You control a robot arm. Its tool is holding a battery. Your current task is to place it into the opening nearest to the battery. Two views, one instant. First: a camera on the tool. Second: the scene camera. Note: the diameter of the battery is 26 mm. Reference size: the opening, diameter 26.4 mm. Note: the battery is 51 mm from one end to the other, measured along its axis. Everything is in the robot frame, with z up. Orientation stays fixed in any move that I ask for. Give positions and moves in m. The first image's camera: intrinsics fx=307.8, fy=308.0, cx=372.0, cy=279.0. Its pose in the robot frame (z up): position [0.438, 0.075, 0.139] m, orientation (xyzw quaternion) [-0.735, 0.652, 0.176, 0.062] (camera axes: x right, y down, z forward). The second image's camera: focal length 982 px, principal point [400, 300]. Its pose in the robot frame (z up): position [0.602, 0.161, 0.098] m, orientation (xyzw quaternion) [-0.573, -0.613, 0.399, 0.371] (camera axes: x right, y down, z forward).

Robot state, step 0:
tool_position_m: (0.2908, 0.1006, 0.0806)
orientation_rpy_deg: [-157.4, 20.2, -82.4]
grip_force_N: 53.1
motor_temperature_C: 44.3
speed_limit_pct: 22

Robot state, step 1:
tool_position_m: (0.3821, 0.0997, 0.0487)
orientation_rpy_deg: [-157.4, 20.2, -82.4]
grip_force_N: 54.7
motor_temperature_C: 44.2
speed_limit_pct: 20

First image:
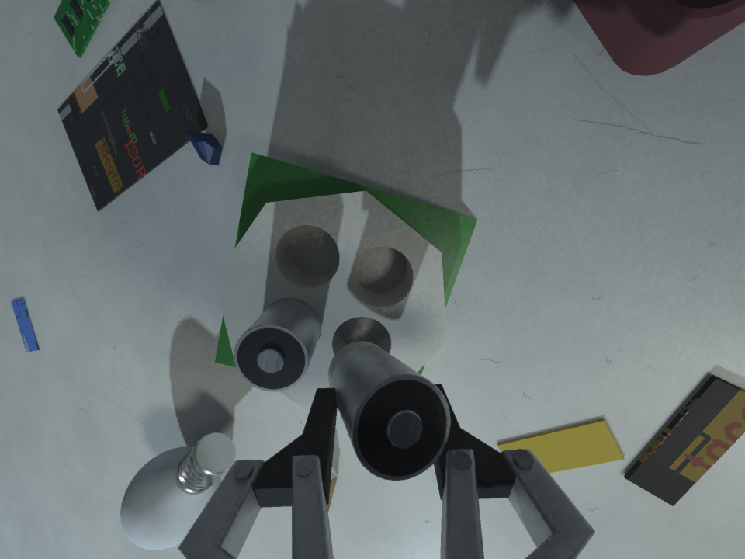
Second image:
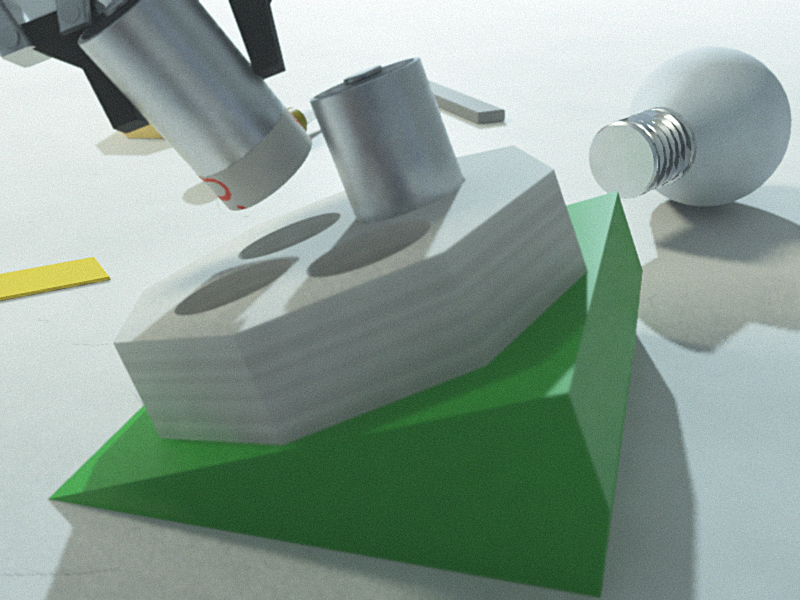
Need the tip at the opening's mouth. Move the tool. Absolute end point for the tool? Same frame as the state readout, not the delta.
(0.3886, 0.1049, 0.0355)
